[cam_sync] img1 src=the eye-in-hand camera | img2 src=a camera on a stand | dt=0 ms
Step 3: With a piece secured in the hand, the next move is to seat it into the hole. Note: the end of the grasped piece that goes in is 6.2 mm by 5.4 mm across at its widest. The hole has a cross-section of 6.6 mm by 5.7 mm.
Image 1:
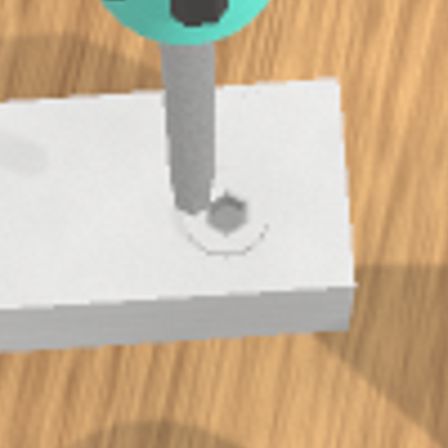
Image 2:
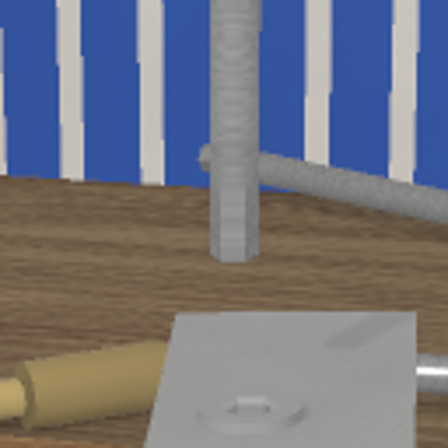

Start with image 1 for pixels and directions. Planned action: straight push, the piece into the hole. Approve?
No. Swing the piece's top 3.2° left, pivoting on its tip. Shift the piece 4 mm right and 2 mm up in the image. Then guide it straight in.
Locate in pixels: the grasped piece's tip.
[192, 197]
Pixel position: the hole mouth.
[226, 212]
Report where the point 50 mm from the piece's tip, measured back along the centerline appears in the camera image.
[189, 82]
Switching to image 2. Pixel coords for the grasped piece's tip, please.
[234, 257]
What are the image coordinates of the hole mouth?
[250, 405]
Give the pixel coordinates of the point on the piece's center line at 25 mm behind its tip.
[234, 61]
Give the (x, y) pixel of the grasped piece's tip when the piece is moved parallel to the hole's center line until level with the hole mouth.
[234, 395]
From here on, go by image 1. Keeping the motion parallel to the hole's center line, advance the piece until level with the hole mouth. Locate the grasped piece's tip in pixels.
[200, 227]
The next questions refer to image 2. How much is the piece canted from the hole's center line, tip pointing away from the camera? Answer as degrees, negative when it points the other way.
3.2
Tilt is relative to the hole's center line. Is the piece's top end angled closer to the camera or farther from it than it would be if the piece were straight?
It's angled closer to the camera.
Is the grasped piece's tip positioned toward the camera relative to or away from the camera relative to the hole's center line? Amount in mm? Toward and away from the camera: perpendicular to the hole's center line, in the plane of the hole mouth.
away, 4 mm
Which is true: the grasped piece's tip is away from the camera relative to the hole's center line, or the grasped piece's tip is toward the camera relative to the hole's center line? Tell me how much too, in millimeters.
away, 4 mm
